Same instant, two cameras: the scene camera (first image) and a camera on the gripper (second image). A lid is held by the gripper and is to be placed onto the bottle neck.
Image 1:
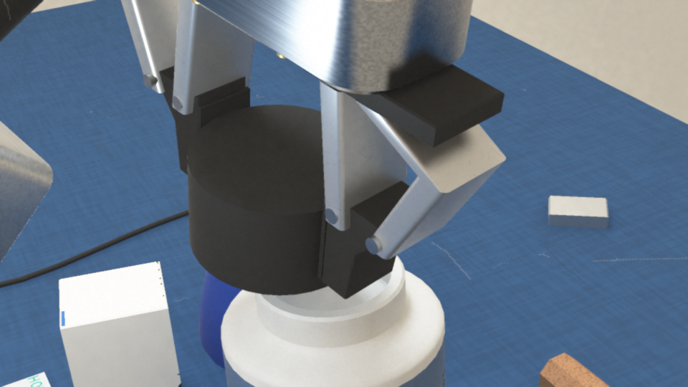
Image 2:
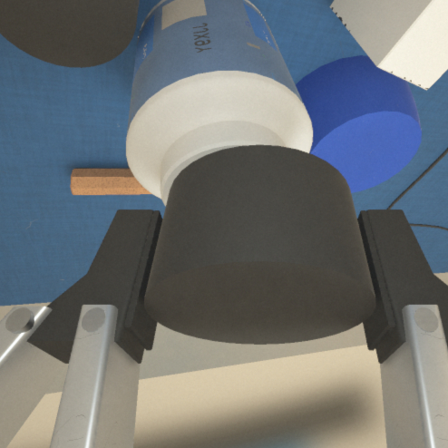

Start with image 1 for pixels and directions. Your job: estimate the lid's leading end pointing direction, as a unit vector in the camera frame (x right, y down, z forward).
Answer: [-0.07, 0.79, 0.61]
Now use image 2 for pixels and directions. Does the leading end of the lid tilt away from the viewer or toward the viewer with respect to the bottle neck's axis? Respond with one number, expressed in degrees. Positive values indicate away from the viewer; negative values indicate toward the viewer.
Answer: +1
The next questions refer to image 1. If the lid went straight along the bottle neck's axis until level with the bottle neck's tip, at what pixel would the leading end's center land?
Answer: (282, 281)
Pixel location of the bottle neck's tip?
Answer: (329, 273)
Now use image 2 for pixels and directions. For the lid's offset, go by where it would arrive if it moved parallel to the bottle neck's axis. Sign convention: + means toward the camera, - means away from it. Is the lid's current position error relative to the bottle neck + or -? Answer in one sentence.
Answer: The error is +.
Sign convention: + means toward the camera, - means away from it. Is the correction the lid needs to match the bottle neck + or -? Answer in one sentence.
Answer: The correction is -.
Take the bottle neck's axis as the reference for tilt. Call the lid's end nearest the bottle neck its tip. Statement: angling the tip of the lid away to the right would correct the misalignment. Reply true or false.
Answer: false
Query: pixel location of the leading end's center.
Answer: (260, 206)
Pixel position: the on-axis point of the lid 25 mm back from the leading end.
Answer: (260, 292)
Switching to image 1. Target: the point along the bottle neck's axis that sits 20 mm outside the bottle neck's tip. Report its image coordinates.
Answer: (325, 219)
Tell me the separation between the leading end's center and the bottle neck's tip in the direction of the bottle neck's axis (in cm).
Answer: 1.72 cm
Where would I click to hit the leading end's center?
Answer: (277, 235)
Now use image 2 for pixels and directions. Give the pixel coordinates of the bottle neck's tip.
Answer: (230, 190)
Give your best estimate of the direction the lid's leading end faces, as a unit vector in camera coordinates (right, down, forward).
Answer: [0.00, -0.71, 0.70]
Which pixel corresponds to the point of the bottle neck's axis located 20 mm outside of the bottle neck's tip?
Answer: (238, 241)
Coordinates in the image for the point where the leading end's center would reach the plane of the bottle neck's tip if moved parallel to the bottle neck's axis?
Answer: (250, 164)
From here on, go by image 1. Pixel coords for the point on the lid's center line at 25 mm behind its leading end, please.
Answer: (280, 169)
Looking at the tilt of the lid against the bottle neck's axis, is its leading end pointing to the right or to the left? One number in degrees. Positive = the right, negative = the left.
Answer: -7
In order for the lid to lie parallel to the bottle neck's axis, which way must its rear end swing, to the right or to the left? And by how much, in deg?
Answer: Left, 7°
